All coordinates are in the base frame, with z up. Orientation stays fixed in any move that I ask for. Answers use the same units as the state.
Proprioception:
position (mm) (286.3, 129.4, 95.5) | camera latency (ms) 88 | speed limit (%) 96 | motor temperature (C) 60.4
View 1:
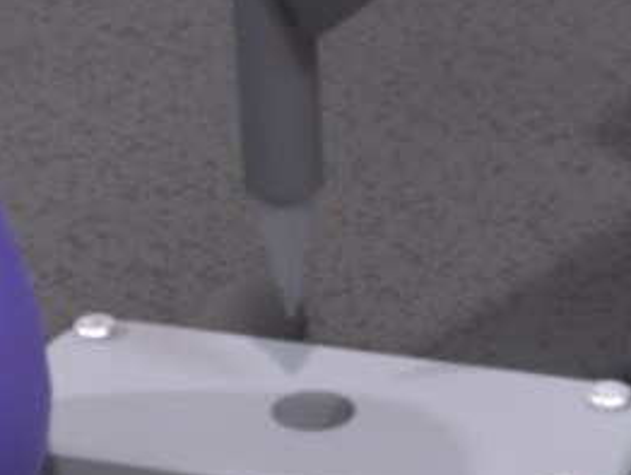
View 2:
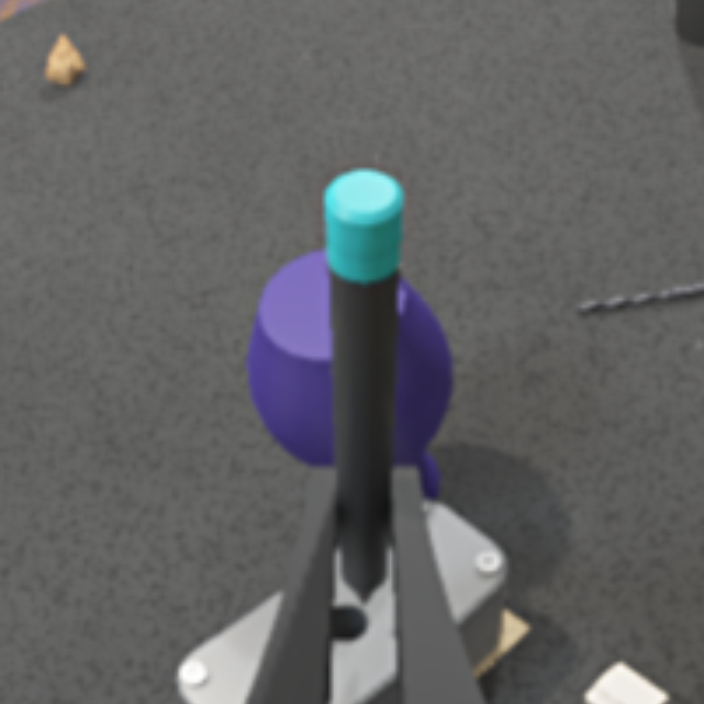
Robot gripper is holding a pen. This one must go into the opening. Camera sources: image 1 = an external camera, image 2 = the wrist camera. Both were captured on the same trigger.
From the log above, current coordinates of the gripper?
(286.3, 129.4, 95.5)

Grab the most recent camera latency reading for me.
88 ms
